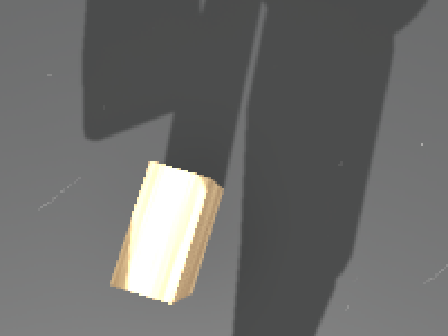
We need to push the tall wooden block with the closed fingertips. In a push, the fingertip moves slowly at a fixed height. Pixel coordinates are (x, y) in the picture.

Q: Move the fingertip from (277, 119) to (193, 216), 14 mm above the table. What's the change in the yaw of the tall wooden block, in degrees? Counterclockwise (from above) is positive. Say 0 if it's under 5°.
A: 0
